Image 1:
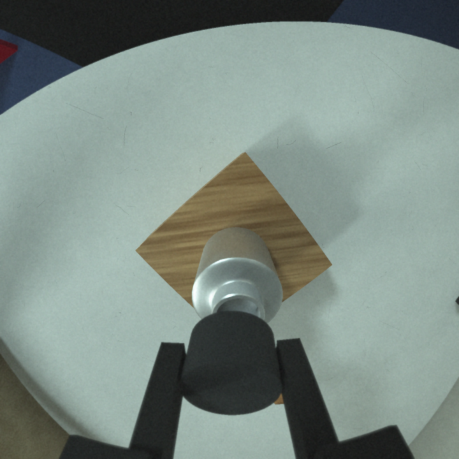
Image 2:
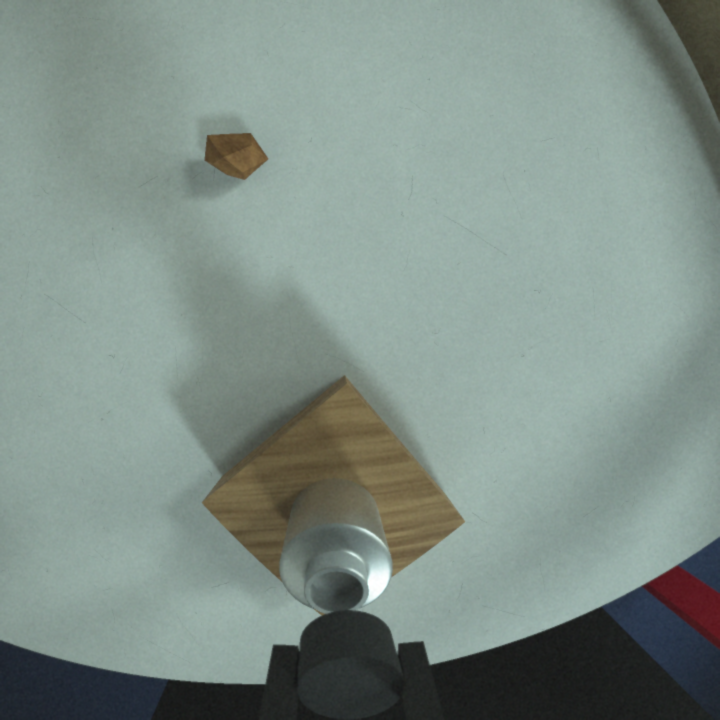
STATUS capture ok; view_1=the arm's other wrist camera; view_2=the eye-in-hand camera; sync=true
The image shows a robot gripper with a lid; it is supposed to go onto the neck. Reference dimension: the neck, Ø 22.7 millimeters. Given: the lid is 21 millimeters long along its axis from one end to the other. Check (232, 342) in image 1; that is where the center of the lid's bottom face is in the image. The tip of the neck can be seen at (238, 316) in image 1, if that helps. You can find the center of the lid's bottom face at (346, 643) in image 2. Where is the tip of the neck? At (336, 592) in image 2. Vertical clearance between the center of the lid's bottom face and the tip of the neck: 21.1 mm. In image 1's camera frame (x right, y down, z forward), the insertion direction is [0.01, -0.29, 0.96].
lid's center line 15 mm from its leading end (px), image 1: (231, 376)
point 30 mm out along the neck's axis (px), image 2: (338, 652)
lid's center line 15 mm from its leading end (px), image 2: (349, 676)
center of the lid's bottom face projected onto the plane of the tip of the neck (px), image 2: (344, 602)
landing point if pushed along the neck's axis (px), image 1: (232, 307)
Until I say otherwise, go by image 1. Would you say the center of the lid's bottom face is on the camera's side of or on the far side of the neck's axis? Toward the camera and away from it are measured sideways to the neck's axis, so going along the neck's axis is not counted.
camera's side
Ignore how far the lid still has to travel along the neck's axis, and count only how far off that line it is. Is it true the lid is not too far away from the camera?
Yes
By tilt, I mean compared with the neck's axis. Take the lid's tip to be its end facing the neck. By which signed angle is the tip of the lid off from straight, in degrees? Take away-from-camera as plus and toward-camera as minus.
-2°
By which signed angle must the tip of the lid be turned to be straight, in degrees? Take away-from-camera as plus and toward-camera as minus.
+2°
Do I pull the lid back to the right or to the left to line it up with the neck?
right
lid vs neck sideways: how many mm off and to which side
2 mm, left
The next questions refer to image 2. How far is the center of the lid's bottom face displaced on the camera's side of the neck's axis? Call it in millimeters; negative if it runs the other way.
-5
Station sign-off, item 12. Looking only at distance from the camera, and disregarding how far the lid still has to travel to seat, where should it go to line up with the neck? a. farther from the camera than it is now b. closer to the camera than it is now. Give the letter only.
b
